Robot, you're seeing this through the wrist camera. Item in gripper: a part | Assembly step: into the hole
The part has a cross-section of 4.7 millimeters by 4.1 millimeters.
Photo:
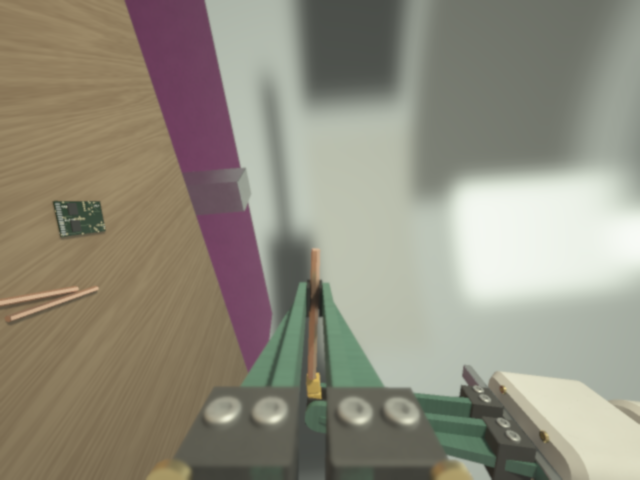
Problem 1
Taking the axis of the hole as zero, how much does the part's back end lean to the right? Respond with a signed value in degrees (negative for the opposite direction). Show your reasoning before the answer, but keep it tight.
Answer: Leading end at (311, 377)
50 mm back along its center line: (314, 291)
If it were straight, that would be at (303, 289)
The difference has a component of 10.6 px to the right
At about 1.9 px/mm, that's 10.6 / 1.9 = 5.6 mm
Its back end leans asin(5.6 / 50) = 6° that way, so its leading end points to the left
Answer: 6
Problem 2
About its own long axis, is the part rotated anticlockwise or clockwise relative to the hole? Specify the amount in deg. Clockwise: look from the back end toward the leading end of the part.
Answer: Unclear from this view: probably between 1° anticlockwise and 47° anticlockwise. I'd look again from closer, or from another side.
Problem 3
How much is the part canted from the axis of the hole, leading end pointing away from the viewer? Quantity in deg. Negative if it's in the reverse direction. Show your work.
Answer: If it were straight, the part would be seen about 57° from end-on
It's seen about 54° from end-on
Its back end leans 57 - 54 = 3° toward the viewer, so its leading end points away from the viewer
Answer: 3
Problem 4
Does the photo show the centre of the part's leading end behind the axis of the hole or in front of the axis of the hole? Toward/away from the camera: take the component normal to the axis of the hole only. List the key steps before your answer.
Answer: Leading end at (311, 377), hole at (312, 377)
Gap along the axis ≈ 2.7 mm
Pushed straight in, it lands at (312, 382)
Its miss has a component of 4.5 px toward the viewer
Scale that way ≈ 1.11 px/mm
Offset = 4.5 / 1.11 = 4.1 mm
Answer: in front
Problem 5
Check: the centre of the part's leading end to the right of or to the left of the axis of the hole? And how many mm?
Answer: 0.6 mm left
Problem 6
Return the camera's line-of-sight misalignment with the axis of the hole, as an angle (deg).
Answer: 57
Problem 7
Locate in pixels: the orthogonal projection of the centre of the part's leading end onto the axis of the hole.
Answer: (312, 373)
